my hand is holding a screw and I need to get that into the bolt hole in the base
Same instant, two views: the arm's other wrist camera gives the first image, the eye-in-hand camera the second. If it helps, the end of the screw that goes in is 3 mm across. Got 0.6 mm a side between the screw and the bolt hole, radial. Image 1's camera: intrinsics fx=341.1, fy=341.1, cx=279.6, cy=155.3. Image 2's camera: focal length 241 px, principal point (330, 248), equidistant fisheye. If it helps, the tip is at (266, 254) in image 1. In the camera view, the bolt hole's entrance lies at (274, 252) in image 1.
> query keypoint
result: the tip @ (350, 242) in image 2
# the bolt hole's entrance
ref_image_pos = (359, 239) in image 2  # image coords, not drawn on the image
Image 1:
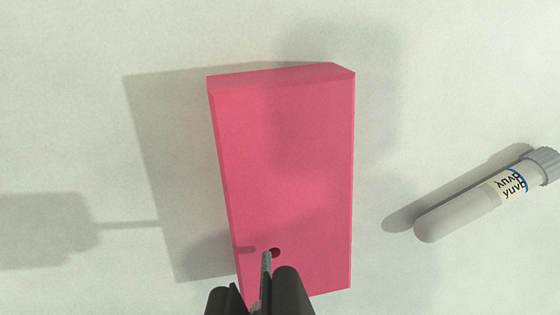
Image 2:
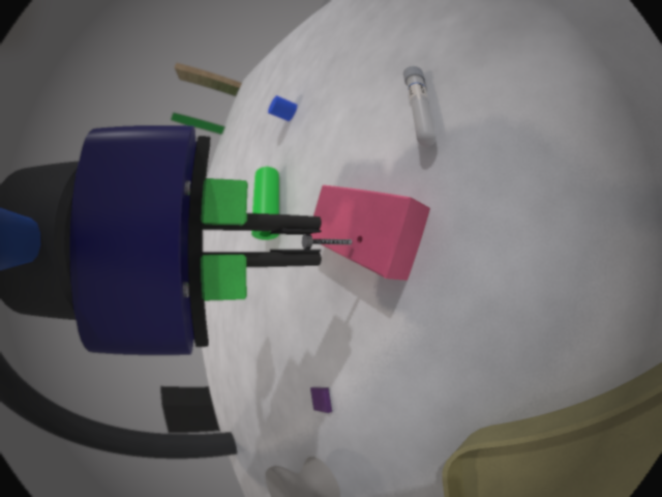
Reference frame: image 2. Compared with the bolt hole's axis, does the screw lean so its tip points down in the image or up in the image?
up
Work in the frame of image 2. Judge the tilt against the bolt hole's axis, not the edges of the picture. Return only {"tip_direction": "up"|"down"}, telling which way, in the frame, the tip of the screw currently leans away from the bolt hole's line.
{"tip_direction": "up"}
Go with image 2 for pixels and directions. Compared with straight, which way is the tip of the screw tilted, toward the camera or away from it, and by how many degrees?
Toward the camera, 8°
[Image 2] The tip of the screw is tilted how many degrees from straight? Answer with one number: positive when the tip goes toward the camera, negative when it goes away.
+8°
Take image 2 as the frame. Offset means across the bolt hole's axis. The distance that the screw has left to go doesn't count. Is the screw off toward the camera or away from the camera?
away from the camera
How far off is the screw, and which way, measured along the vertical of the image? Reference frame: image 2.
2.3 mm toward the bottom
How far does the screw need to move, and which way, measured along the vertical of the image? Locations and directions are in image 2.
2.3 mm toward the top
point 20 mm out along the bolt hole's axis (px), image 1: (288, 303)
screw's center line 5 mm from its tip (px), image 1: (266, 264)
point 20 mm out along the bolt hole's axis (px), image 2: (328, 232)
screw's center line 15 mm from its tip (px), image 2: (324, 241)
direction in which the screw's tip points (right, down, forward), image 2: [0.89, 0.00, 0.47]
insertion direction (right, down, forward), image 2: [0.79, 0.15, 0.59]
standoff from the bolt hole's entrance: 3.0 mm
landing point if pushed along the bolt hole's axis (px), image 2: (355, 243)
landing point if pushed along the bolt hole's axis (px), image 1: (265, 247)
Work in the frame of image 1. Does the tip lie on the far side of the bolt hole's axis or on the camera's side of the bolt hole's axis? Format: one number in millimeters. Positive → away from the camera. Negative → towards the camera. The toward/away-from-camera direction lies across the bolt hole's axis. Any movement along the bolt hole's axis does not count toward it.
-2.9
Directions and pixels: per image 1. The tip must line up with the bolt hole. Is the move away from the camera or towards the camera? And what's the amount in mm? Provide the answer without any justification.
2.9 mm away
